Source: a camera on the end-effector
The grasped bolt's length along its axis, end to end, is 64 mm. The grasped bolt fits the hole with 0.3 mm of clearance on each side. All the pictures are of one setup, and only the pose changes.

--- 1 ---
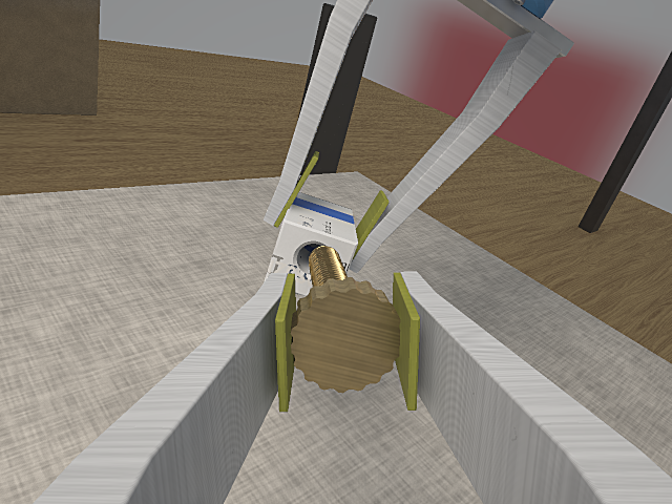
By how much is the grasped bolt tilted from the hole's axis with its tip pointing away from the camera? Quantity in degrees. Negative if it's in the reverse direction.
-1
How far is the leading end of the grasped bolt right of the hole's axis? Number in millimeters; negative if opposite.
4.0
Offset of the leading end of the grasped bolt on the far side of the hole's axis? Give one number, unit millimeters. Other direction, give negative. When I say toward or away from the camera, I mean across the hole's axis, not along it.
-1.0
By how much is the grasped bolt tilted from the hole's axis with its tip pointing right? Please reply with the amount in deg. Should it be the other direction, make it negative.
-6
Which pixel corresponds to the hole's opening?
[313, 260]
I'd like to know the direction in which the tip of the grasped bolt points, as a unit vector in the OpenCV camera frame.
[-0.11, -0.30, 0.95]
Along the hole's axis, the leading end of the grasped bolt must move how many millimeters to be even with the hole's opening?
1.9 mm

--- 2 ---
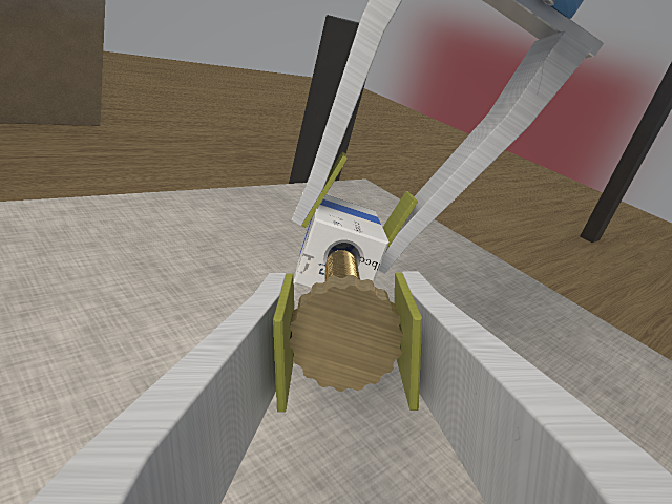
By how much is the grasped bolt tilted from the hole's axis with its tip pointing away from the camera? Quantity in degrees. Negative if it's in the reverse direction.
0
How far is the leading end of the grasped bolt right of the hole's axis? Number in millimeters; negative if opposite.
-1.1
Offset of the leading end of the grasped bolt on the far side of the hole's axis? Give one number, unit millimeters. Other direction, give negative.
1.6
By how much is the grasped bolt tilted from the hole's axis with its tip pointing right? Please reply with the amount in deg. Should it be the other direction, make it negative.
0
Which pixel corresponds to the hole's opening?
[344, 259]
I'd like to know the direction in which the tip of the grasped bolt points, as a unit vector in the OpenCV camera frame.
[-0.01, -0.26, 0.96]
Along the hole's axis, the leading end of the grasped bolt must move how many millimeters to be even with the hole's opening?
1.0 mm

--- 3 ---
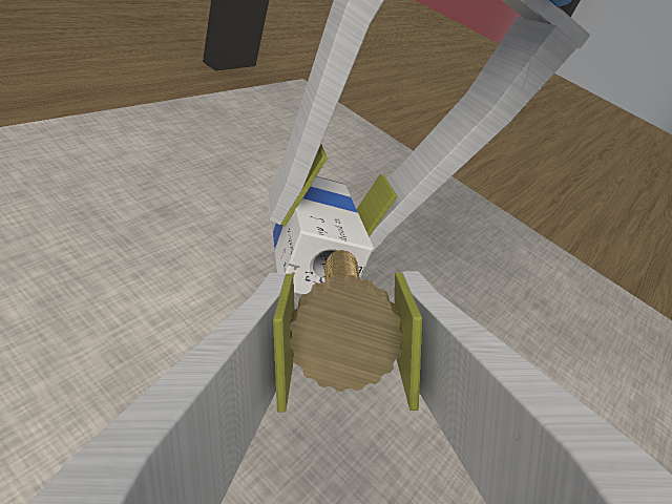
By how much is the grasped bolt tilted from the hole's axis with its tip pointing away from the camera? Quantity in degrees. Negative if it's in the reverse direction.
17
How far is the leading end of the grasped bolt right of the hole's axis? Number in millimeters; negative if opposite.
4.4
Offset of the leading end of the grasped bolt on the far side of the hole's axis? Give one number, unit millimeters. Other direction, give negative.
-0.5
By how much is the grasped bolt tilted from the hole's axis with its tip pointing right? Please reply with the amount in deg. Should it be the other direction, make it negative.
4
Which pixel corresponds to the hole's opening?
[329, 266]
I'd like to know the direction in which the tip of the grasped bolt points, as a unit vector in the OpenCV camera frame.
[-0.01, -0.26, 0.96]
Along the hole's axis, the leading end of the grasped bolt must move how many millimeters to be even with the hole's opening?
1.8 mm

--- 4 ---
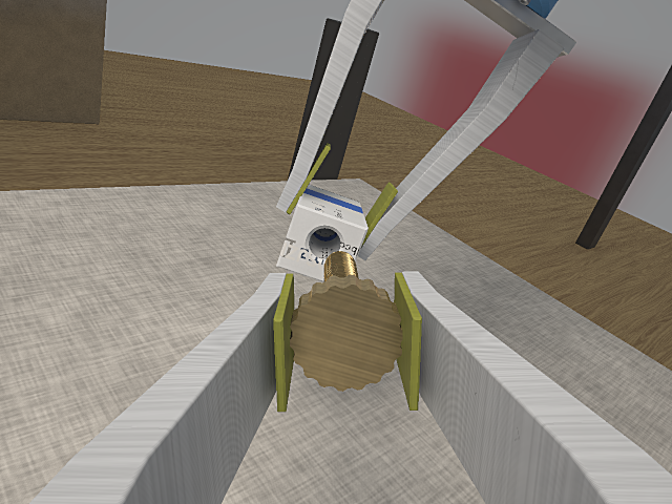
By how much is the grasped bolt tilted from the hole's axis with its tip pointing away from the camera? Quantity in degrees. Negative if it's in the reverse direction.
0
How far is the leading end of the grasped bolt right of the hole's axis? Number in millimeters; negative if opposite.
5.7
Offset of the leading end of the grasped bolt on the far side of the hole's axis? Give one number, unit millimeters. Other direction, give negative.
5.6
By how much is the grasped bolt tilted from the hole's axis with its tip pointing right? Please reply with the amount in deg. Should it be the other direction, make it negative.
-1
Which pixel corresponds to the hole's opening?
[324, 244]
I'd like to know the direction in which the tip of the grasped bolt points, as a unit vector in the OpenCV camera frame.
[-0.02, -0.25, 0.97]
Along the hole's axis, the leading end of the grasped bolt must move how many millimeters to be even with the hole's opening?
Can't tell exactly when looking along the axis: probably 0 to 15 mm. A look from the side would help.

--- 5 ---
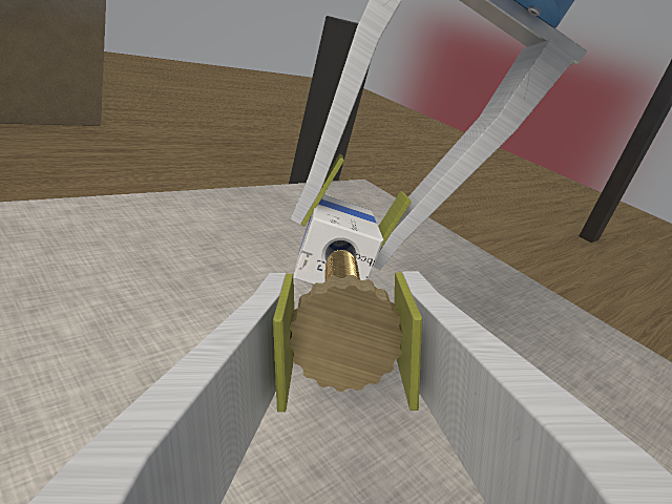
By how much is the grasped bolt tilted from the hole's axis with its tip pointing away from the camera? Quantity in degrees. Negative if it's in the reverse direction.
0
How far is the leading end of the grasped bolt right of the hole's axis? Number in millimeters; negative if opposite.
0.0
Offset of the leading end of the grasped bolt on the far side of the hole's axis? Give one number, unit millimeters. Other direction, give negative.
0.0
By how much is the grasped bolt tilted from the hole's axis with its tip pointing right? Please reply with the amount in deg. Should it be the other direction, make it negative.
0
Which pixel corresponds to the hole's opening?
[340, 256]
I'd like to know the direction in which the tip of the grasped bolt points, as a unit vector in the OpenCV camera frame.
[-0.01, -0.26, 0.96]
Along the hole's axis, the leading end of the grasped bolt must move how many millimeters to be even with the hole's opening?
11.1 mm

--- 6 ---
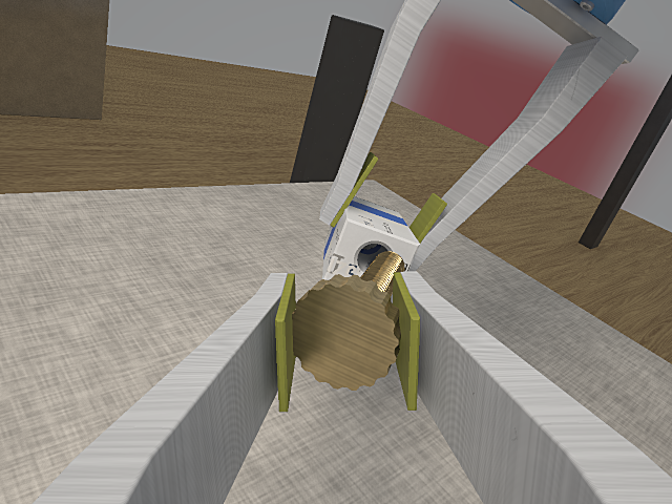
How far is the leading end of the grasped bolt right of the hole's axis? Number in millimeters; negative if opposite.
4.7
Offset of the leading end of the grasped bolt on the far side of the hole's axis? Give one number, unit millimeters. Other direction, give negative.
3.2
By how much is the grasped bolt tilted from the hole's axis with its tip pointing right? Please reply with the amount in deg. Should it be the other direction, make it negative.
16
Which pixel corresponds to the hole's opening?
[374, 260]
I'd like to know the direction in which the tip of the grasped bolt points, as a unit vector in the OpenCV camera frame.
[0.28, -0.25, 0.92]
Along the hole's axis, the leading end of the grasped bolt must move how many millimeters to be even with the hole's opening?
1.8 mm

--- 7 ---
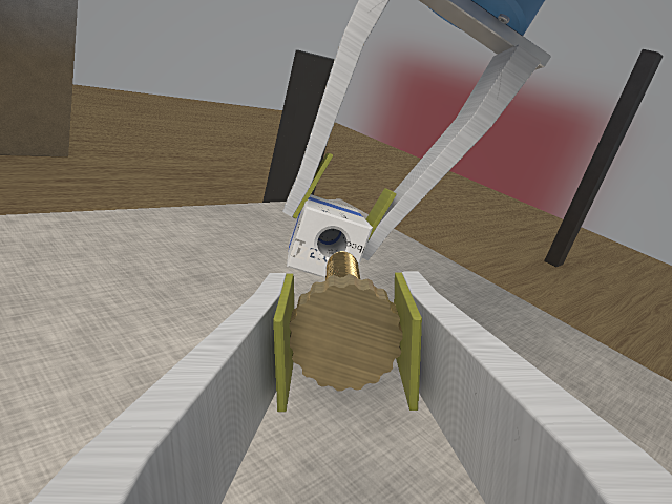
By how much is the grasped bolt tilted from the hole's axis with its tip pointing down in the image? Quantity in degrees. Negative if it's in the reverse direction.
-3
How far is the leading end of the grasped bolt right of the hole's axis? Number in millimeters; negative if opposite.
2.2
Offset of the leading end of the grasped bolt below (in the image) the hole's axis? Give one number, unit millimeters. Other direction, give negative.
4.0
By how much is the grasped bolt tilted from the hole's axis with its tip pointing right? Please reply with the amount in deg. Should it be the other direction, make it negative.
4
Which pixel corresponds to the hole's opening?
[332, 244]
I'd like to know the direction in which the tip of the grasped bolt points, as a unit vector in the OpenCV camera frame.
[0.00, -0.25, 0.97]
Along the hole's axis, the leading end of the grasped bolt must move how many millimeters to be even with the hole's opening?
Can't tell exactly when looking along the axis: probably 6 to 28 mm. A look from the side would help.

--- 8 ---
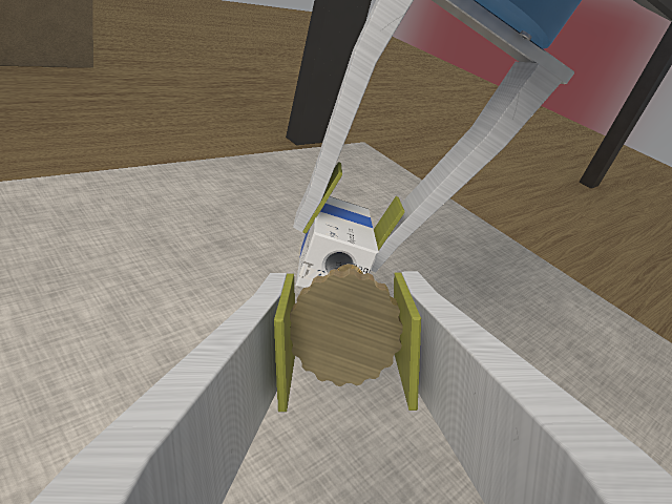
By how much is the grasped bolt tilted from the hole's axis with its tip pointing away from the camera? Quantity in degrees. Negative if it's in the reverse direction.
14
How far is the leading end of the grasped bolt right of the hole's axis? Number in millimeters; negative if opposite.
3.5
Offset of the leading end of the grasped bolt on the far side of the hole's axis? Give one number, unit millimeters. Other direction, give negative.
-7.0
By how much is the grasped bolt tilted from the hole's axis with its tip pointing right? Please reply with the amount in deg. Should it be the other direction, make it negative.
2
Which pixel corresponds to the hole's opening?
[339, 266]
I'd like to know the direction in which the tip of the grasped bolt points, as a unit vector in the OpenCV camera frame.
[0.04, -0.14, 0.99]
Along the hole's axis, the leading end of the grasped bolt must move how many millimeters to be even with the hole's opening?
27.9 mm
